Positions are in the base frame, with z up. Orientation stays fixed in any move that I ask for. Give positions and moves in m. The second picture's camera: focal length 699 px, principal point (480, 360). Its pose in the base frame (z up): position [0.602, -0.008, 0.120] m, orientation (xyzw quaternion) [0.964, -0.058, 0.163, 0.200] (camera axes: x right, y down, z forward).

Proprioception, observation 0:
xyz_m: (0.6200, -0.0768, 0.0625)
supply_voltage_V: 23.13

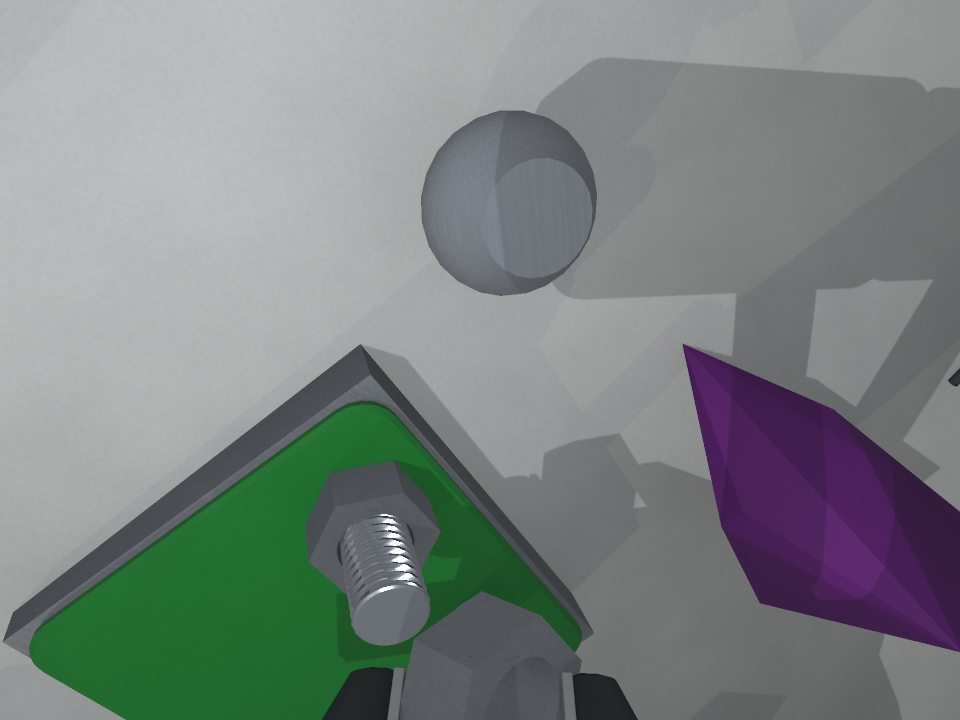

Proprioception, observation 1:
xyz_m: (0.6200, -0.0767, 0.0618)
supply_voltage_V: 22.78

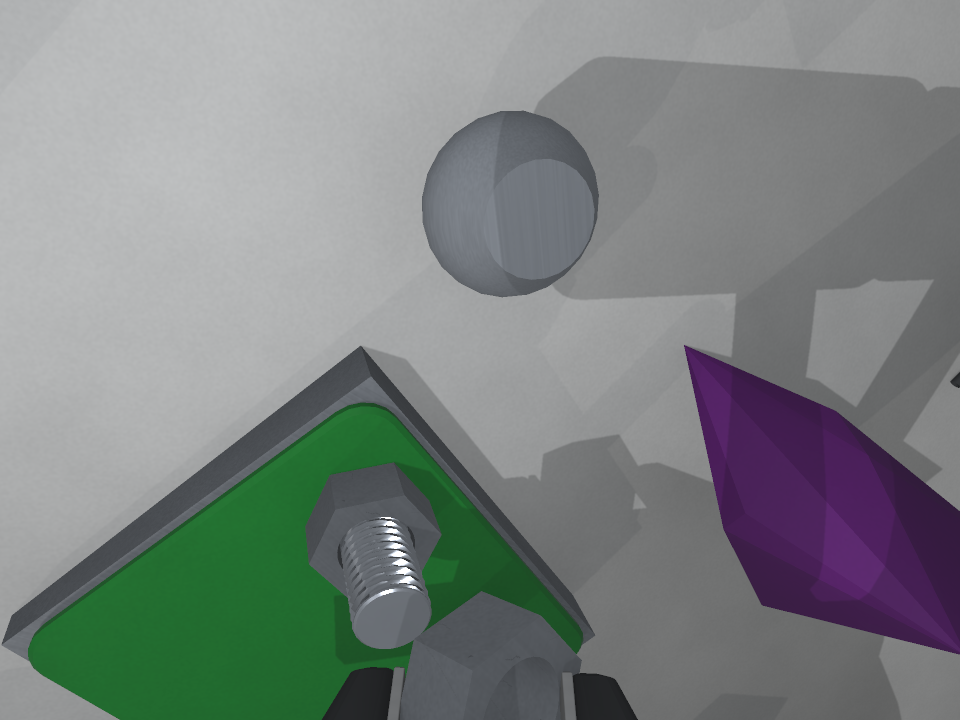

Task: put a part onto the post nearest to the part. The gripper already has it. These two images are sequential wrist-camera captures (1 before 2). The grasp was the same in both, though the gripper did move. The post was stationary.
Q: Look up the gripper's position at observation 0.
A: (0.6200, -0.0768, 0.0625)
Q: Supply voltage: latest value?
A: 22.78 V
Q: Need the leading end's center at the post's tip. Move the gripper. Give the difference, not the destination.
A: (-0.0049, -0.0043, -0.0177)
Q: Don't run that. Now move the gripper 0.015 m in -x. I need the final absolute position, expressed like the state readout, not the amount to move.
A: (0.6050, -0.0767, 0.0618)
